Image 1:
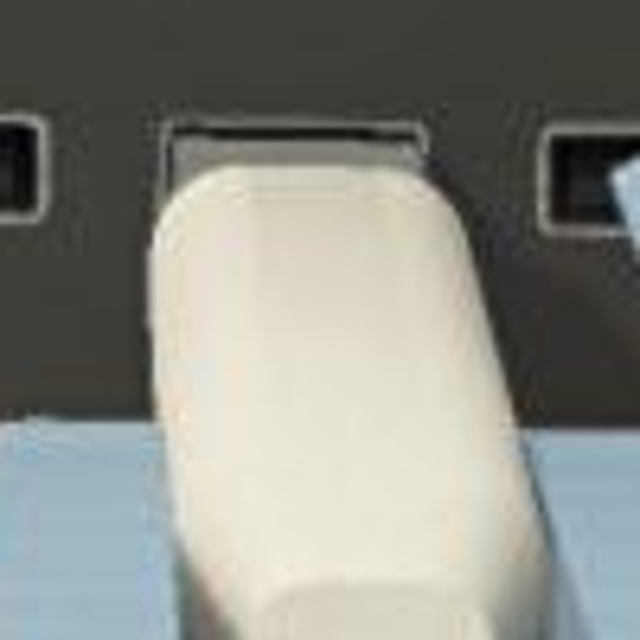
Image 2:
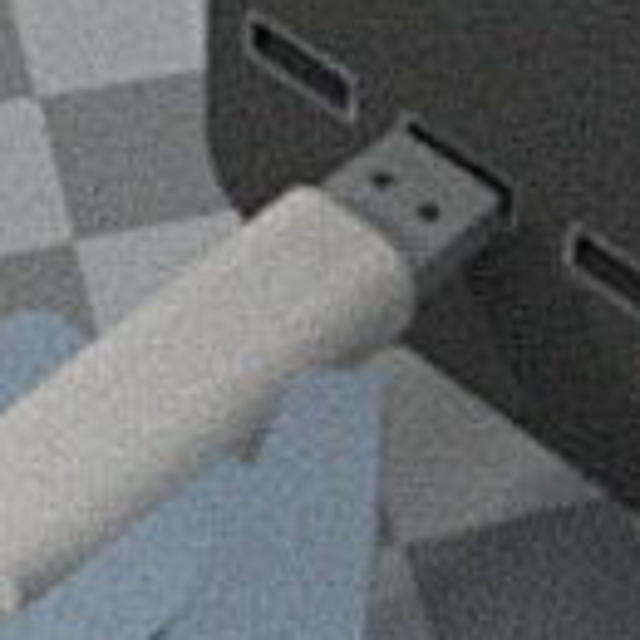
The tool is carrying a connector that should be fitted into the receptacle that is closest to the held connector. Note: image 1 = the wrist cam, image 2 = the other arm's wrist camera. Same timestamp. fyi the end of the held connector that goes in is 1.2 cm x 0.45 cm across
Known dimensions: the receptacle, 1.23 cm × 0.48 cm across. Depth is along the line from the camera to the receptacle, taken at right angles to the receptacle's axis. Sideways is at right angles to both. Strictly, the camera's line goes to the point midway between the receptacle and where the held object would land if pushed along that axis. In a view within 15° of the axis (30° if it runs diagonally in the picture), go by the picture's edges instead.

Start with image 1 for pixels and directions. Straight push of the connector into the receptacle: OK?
Yes. It's lined up and straight, so slide it straight in.
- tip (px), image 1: [294, 183]
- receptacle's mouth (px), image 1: [292, 174]
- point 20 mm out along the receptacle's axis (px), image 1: [319, 320]
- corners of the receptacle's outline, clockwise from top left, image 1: [168, 125], [419, 130], [416, 223], [166, 218]
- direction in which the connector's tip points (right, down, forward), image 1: [0.03, -0.17, 0.98]
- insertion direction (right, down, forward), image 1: [0.02, -0.16, 0.99]
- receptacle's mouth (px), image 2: [458, 170]
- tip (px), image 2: [447, 179]
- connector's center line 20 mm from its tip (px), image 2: [286, 309]
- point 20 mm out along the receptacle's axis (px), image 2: [299, 299]
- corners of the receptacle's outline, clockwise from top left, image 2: [406, 115], [516, 187], [511, 226], [403, 153]
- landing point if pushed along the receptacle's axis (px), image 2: [458, 170]
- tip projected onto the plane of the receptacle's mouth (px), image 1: [292, 174]
